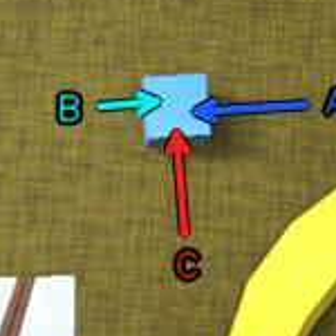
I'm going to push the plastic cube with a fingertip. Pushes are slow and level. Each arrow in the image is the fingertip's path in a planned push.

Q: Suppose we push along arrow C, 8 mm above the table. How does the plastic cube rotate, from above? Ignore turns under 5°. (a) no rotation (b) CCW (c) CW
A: a
